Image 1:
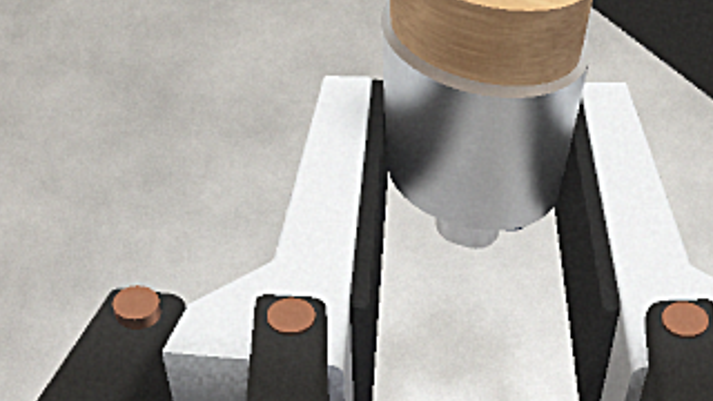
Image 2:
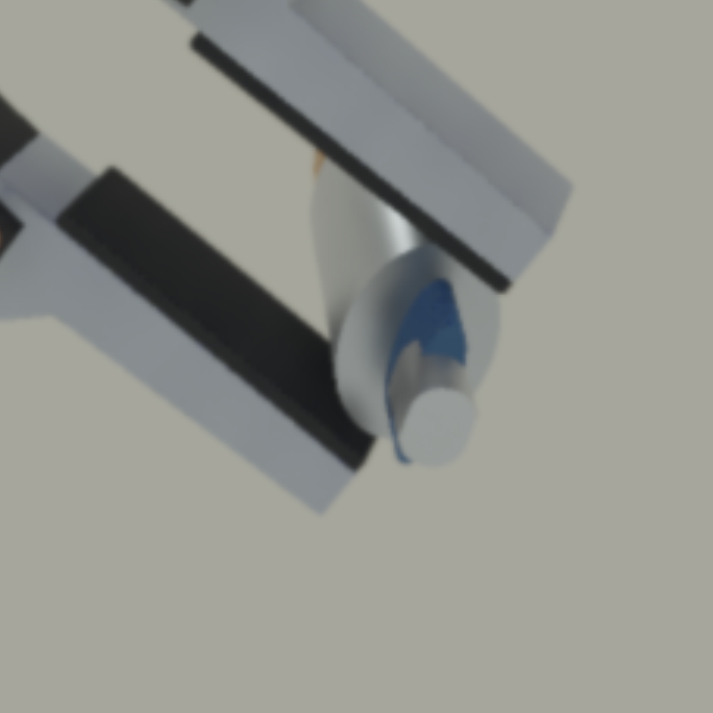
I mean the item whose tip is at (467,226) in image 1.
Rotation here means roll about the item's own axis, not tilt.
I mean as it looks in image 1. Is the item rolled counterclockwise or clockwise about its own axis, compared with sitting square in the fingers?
clockwise
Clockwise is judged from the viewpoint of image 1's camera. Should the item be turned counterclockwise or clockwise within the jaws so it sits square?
counterclockwise
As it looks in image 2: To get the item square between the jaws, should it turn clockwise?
yes
